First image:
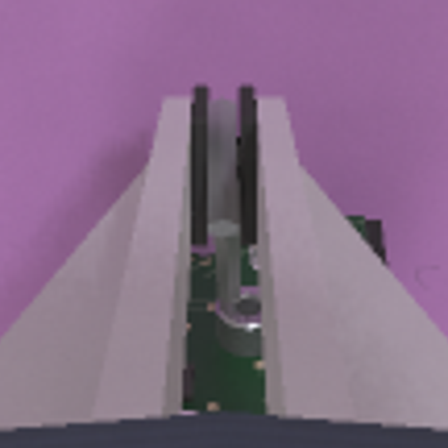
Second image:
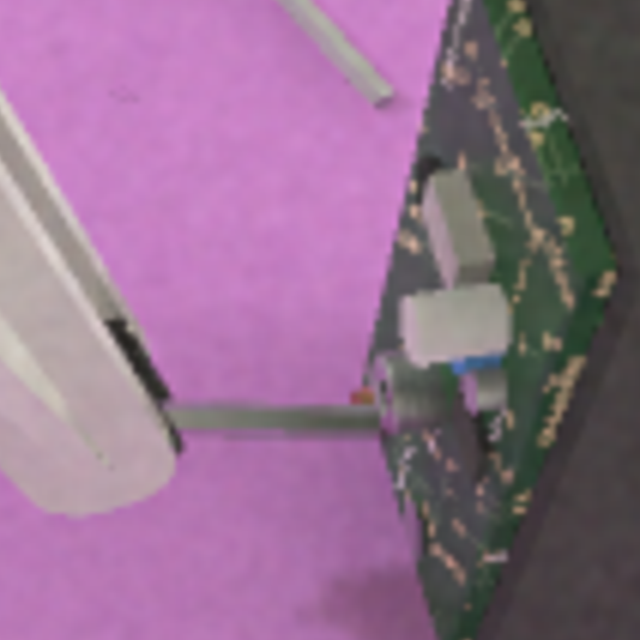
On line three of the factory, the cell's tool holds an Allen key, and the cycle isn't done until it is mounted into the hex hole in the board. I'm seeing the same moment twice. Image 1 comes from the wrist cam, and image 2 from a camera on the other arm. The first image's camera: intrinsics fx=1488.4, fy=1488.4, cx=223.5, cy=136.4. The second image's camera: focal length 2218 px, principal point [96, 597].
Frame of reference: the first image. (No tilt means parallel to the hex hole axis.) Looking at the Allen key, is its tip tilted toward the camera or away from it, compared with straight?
away
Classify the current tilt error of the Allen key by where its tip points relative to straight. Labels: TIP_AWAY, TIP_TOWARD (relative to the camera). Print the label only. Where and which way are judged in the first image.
TIP_AWAY
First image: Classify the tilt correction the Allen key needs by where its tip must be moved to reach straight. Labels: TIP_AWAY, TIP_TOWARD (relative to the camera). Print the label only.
TIP_TOWARD
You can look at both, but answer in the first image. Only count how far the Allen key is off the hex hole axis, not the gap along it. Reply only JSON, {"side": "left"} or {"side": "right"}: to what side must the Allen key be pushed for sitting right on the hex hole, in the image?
{"side": "right"}
